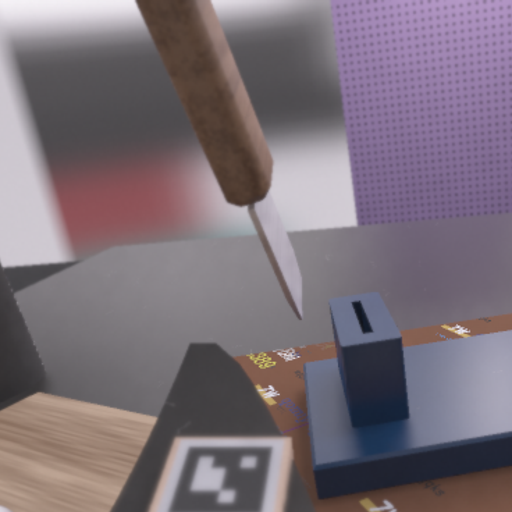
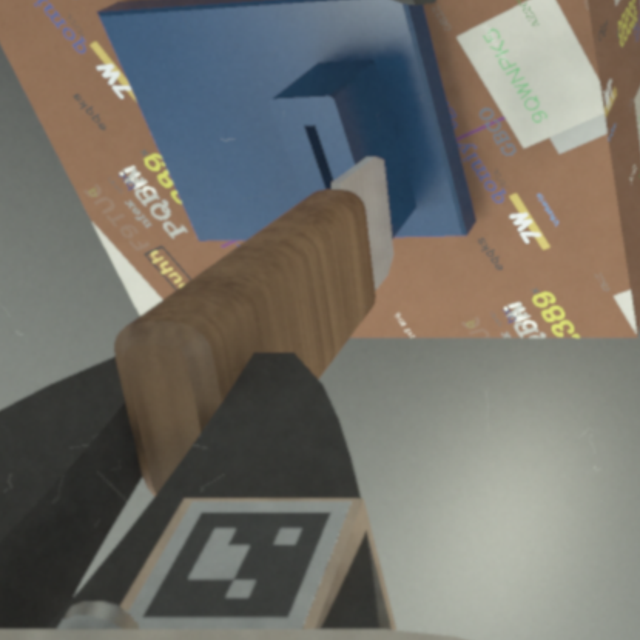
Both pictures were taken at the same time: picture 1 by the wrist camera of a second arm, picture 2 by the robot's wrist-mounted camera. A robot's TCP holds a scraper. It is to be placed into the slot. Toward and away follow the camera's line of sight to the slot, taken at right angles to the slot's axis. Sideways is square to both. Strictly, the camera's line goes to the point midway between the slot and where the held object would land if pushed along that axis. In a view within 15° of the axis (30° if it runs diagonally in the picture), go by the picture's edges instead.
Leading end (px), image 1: (300, 298)
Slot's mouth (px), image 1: (361, 316)
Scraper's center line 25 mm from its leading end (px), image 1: (266, 216)
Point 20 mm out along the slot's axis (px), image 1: (352, 243)
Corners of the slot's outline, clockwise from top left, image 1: (351, 302), (360, 300), (373, 332), (362, 333)
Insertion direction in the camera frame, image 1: [0.12, 0.92, 0.36]
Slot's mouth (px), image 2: (328, 180)
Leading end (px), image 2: (386, 208)
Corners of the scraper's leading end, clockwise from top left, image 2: (379, 160), (383, 160), (393, 254), (389, 254)
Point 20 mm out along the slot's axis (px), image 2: (286, 224)
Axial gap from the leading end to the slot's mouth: 6 mm
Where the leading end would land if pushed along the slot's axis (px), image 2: (397, 194)
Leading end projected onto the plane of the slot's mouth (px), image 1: (304, 319)
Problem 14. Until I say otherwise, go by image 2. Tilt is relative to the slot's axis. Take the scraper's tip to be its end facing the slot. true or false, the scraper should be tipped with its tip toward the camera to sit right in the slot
true
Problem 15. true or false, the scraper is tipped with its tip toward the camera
false
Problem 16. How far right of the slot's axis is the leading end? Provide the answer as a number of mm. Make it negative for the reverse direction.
+13
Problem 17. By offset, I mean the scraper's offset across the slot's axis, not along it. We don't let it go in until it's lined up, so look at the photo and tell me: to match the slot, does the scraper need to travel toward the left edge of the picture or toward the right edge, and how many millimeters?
Toward the left edge, 13 mm
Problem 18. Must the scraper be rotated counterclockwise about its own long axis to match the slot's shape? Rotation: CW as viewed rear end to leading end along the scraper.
Yes
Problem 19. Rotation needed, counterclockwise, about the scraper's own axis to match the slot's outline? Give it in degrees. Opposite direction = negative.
+5
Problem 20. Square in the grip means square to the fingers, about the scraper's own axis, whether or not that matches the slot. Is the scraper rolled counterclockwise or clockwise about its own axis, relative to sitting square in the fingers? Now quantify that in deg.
0°
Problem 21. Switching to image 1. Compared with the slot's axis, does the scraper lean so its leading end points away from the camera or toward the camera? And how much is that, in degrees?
Away, 14°
